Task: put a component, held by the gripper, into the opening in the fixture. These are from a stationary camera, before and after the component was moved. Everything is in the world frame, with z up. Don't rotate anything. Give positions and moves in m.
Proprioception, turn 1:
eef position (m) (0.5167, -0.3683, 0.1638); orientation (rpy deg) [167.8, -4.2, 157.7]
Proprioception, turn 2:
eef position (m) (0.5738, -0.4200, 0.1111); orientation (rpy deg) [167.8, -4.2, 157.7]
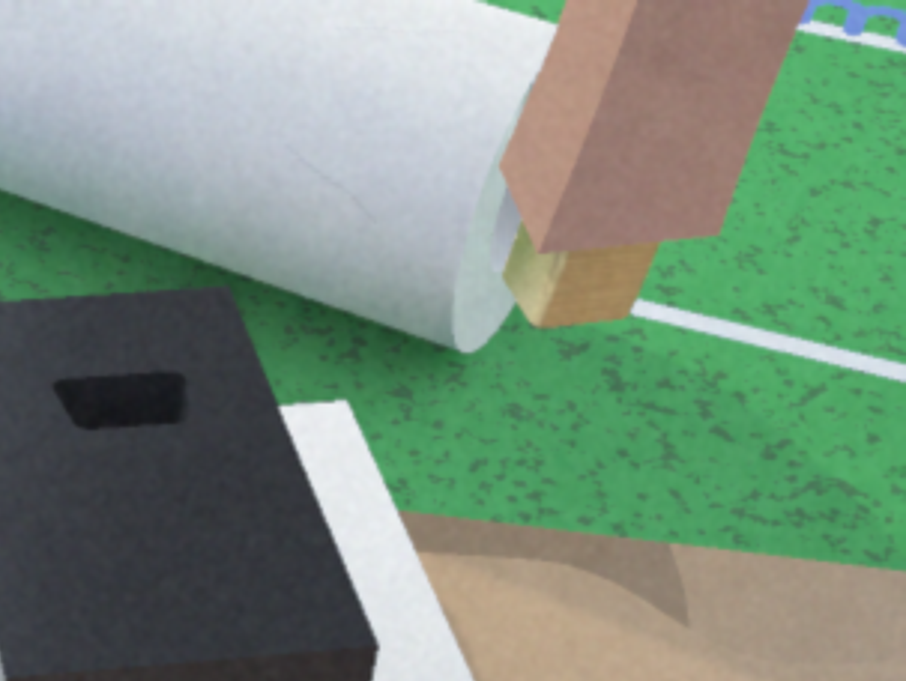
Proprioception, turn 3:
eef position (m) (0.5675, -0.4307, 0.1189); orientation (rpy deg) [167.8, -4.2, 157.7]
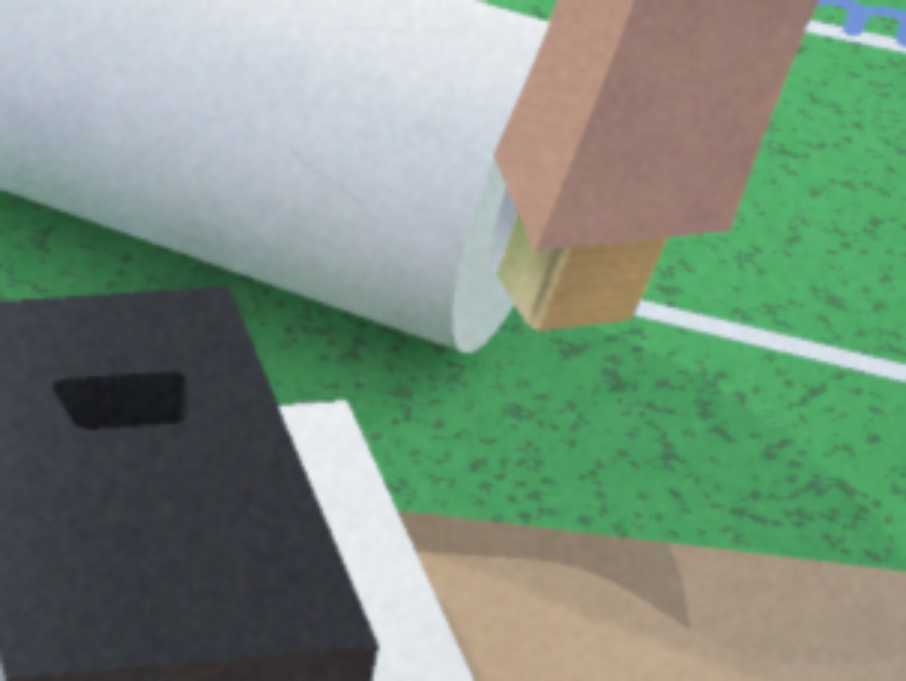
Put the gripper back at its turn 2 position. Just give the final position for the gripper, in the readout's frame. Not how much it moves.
(0.5738, -0.4200, 0.1111)
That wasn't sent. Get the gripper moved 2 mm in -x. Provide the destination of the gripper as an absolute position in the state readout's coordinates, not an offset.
(0.5655, -0.4307, 0.1189)
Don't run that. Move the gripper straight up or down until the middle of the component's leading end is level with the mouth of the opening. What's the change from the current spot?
(0.0000, 0.0000, -0.0111)
